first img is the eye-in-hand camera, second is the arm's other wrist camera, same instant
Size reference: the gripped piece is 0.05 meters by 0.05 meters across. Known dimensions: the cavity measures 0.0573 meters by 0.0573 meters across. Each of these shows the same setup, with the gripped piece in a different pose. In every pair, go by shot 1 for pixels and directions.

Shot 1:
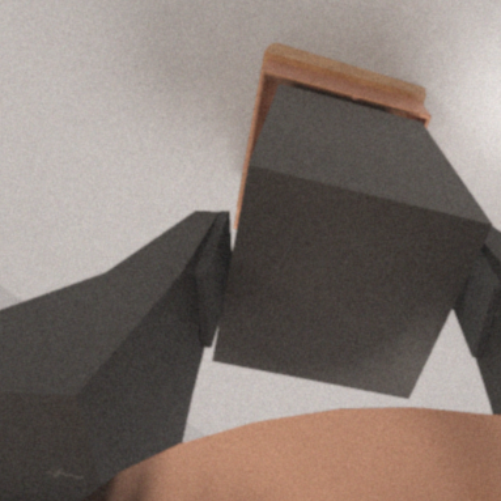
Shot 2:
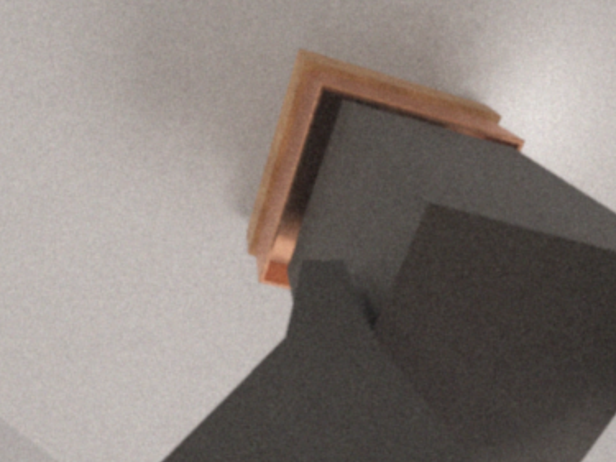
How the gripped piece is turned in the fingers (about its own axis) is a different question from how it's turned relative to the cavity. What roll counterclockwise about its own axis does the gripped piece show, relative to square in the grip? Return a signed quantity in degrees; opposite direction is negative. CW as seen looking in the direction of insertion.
-11.6

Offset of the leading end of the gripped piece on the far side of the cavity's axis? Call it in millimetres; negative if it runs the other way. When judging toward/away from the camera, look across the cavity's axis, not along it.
-2

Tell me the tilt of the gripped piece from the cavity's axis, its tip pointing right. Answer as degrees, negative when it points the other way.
0.0

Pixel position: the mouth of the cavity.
[326, 176]

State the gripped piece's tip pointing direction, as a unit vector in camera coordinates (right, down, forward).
[0.00, -0.53, 0.85]

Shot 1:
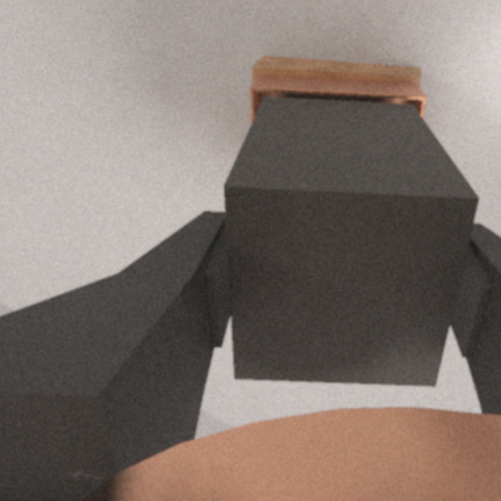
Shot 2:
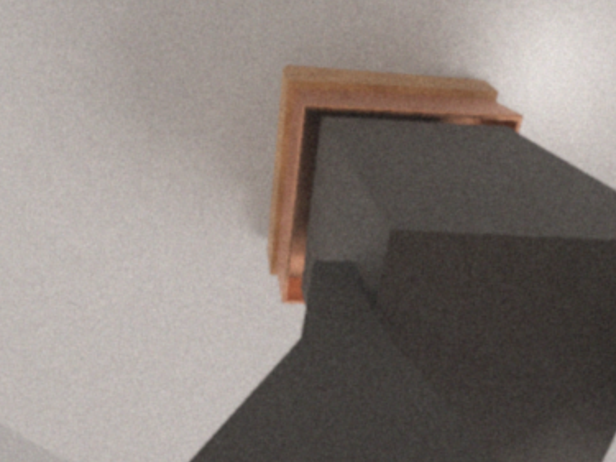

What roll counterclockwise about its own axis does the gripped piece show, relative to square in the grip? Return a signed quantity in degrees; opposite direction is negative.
0.0

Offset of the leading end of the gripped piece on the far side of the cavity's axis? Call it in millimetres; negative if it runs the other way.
-3

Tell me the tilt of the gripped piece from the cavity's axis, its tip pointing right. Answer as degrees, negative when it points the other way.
0.0

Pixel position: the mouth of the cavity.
[333, 177]

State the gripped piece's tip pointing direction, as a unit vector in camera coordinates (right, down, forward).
[0.00, -0.53, 0.85]

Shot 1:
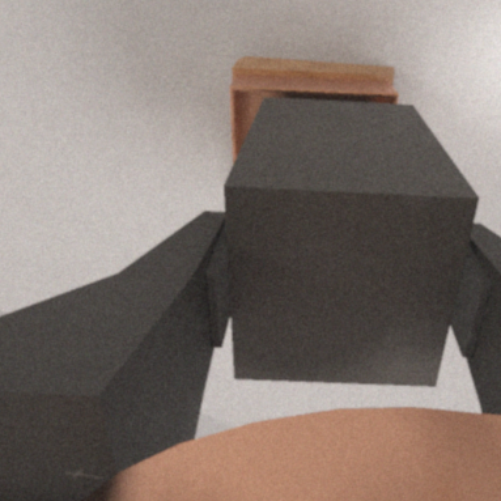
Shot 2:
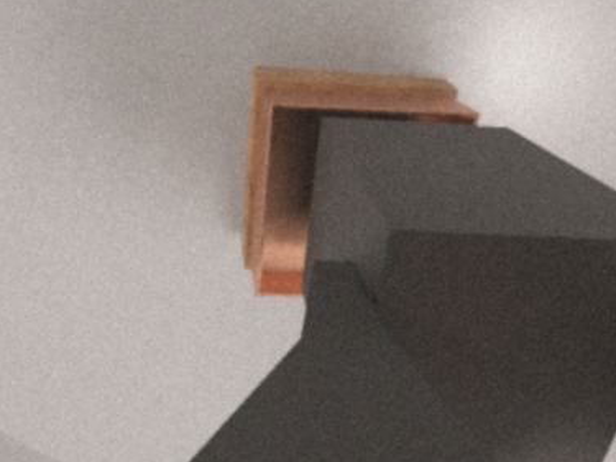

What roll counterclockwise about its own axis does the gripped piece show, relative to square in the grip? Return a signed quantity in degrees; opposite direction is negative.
0.0

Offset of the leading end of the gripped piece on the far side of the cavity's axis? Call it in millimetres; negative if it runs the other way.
-3

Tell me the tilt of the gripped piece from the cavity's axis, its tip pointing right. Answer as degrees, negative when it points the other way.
1.9

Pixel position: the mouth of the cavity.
[311, 172]

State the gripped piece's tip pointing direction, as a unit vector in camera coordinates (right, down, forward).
[0.00, -0.53, 0.85]

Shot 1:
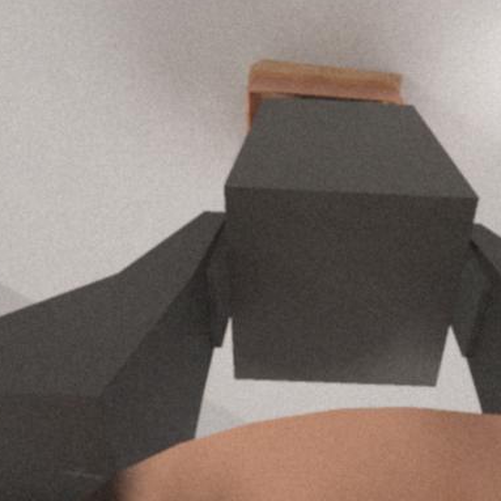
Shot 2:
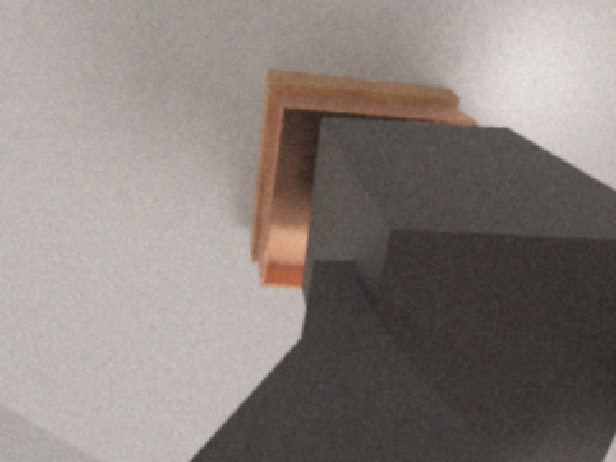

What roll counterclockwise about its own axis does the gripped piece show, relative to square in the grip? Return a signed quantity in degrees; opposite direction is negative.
0.0

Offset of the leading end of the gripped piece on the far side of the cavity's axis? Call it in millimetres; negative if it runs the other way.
-7

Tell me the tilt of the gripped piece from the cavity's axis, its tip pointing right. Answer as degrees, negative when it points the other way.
0.0

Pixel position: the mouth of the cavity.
[319, 171]

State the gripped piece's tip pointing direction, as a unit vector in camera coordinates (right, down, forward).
[0.00, -0.53, 0.85]

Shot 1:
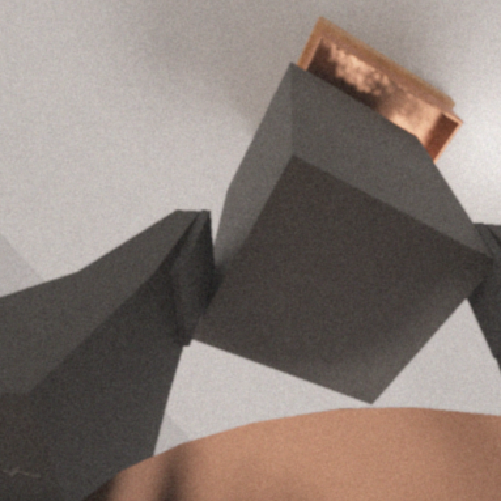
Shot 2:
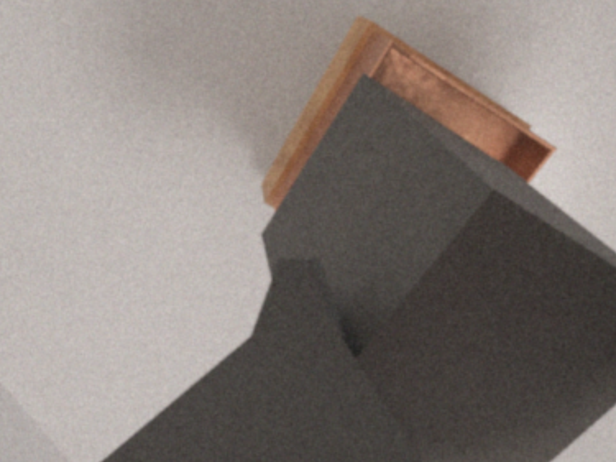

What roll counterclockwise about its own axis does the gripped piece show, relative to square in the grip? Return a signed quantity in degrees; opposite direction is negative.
-26.8

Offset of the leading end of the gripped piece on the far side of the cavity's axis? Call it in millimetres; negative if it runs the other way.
-2

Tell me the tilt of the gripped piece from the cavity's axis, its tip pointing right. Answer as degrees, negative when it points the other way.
-2.6

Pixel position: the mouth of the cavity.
[352, 154]

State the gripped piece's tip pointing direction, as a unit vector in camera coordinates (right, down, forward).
[-0.05, -0.57, 0.82]
